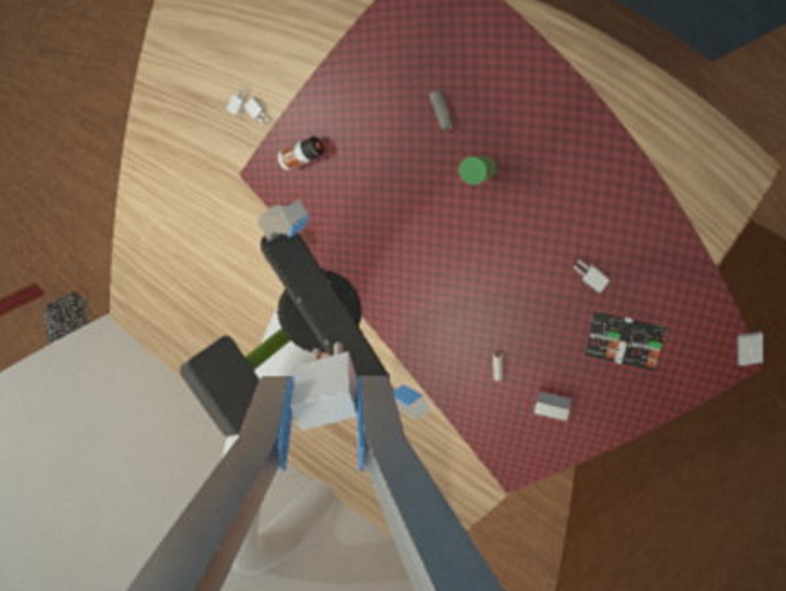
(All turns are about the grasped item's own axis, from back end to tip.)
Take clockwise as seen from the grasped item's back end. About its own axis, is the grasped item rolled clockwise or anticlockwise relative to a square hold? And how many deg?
Anticlockwise, 18°
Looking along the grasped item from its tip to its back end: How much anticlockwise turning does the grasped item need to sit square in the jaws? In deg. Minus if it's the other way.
+18
